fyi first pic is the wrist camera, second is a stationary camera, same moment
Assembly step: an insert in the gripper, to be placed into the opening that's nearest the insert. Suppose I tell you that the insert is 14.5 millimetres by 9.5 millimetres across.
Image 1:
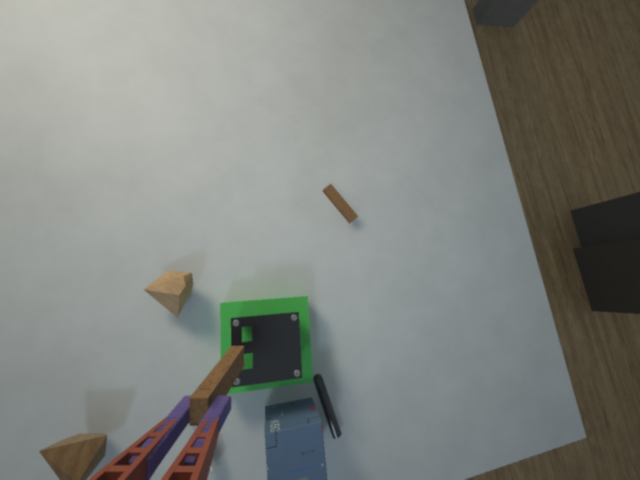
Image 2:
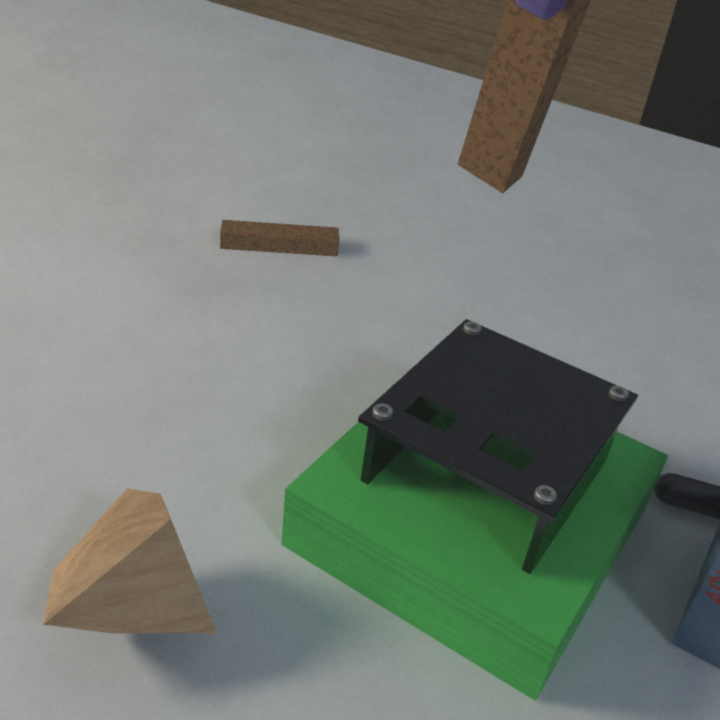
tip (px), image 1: (237, 355)
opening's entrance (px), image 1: (246, 334)
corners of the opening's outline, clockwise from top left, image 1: (241, 327), (251, 326), (252, 341), (241, 342)
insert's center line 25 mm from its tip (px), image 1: (225, 373)
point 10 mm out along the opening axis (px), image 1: (246, 335)
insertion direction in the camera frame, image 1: [-0.19, 0.19, 0.96]
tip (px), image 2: (489, 171)
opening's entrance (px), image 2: (432, 413)
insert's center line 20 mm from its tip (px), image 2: (511, 109)
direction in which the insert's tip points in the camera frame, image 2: [-0.15, 0.59, 0.80]
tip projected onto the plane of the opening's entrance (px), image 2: (439, 416)
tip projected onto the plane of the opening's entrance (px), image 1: (247, 336)
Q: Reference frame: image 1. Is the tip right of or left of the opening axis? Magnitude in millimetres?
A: 0.3 mm right
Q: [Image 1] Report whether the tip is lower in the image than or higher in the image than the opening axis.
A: lower
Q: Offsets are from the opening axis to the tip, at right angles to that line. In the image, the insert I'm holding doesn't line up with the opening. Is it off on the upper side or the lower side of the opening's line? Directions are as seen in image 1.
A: lower
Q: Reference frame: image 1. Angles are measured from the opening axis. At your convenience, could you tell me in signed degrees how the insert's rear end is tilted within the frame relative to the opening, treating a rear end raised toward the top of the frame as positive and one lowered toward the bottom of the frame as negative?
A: -12°
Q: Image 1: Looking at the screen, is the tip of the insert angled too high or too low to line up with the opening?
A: Too high
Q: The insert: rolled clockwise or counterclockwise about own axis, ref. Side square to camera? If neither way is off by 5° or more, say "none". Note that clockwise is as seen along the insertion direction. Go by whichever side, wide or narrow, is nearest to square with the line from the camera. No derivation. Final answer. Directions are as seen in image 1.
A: counterclockwise
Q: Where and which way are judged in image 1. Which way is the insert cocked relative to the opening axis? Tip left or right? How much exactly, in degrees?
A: 11° right
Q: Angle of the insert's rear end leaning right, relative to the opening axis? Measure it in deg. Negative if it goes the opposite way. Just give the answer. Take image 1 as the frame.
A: -11
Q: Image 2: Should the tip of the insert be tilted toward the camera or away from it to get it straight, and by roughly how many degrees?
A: Toward the camera, 15°
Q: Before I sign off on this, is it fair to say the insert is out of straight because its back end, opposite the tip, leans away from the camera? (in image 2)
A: No
